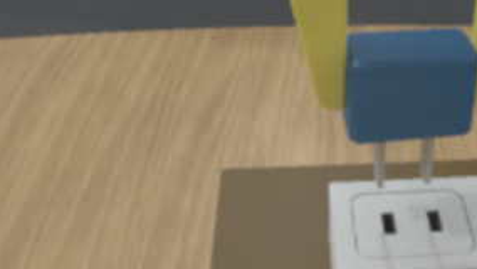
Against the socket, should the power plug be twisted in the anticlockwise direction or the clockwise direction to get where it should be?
clockwise
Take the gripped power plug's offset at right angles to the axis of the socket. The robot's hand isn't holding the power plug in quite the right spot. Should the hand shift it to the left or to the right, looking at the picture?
It should shift it to the right.
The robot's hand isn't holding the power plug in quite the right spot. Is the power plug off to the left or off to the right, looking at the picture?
It's off to the left.
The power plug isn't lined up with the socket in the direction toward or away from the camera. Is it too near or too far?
Too far
